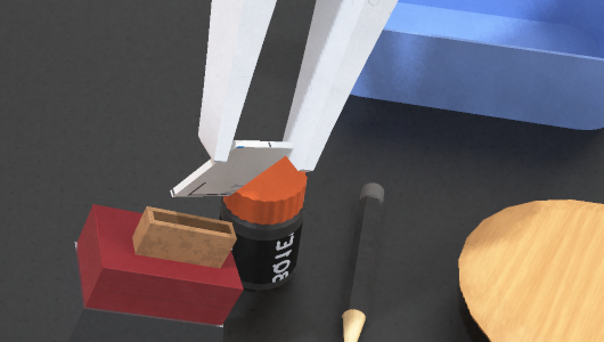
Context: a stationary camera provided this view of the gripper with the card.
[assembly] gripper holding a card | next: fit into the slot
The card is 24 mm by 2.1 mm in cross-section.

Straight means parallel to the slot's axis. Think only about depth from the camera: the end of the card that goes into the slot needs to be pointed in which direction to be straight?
Toward the camera
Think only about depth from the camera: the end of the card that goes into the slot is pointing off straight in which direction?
Away from the camera
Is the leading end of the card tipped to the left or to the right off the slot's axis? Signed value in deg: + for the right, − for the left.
-19
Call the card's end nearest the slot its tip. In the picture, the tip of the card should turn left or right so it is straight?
right
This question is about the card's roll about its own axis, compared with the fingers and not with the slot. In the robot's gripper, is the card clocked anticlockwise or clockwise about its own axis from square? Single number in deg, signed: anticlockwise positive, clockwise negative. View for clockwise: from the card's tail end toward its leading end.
15
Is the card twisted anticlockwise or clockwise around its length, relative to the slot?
anticlockwise
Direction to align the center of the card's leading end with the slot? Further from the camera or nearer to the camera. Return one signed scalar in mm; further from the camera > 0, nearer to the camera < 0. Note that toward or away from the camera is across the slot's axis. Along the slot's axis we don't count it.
-5
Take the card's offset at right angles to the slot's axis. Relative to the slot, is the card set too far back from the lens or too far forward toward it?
Too far back from the lens, 5 mm.
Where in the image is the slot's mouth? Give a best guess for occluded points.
(192, 222)
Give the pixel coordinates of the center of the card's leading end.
(200, 193)
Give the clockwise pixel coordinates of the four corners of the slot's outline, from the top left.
(152, 209), (228, 224), (231, 233), (155, 219)
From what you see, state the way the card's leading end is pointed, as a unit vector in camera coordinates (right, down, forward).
[-0.60, 0.39, 0.70]
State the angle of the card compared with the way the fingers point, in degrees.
37°
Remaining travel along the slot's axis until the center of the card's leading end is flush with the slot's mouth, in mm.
8 mm
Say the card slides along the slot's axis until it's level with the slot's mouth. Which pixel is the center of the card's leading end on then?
(191, 211)
